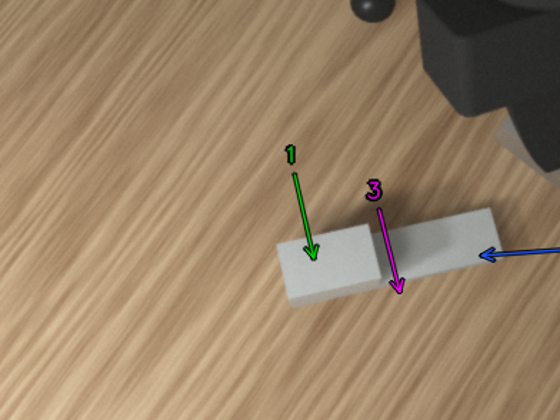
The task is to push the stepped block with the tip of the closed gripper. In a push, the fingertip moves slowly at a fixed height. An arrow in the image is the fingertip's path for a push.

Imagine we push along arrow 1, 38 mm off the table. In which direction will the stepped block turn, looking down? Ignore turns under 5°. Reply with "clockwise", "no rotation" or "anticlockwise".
anticlockwise
